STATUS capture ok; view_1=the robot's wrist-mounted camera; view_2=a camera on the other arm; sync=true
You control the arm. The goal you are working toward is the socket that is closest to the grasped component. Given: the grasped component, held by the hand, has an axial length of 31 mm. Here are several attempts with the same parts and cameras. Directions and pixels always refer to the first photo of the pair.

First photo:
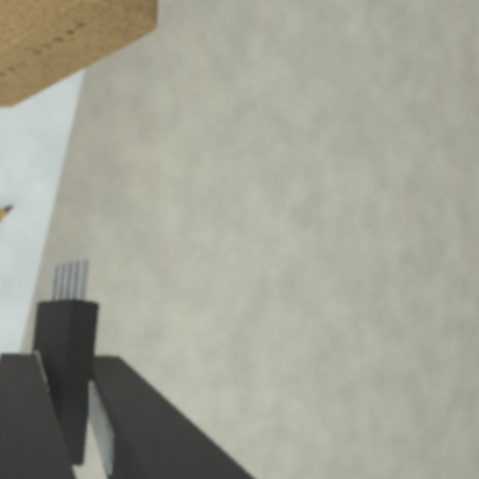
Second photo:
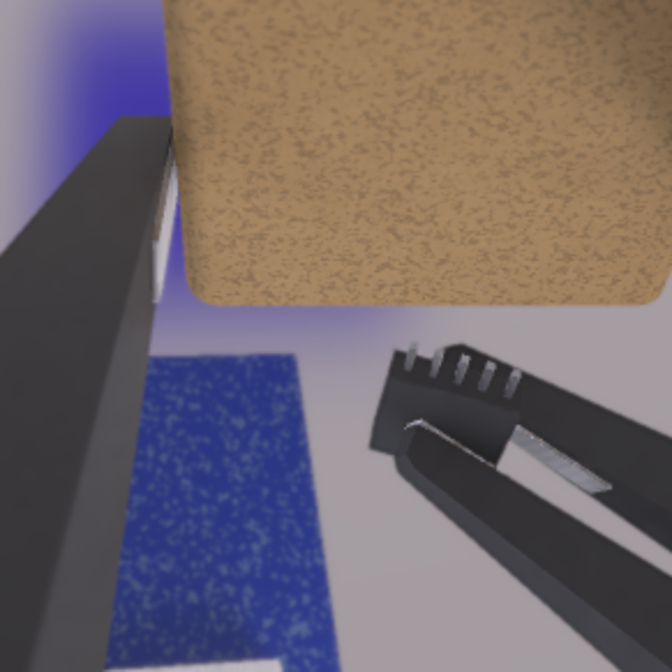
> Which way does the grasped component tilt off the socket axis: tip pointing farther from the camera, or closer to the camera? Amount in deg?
3° closer

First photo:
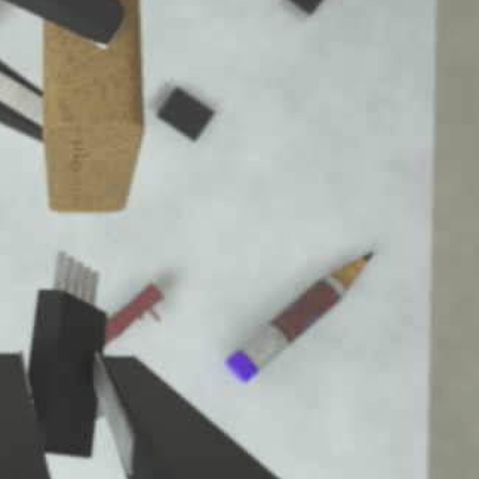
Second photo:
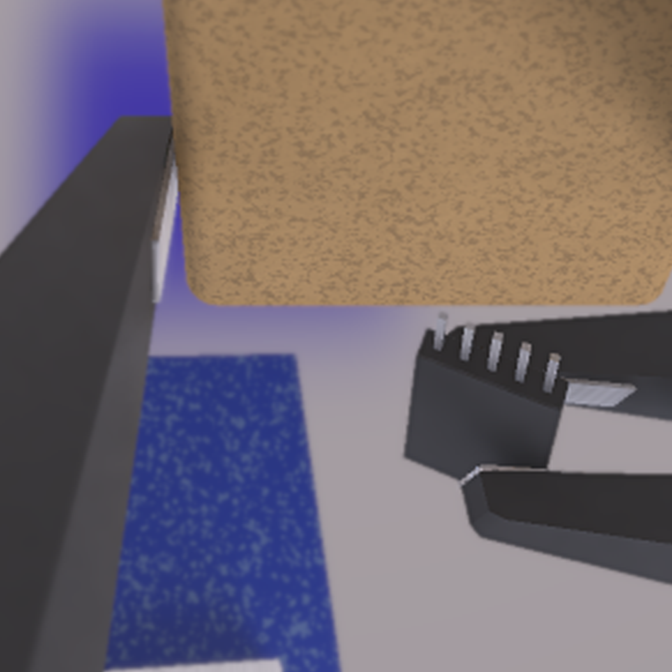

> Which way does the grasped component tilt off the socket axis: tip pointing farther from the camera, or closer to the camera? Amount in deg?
0°
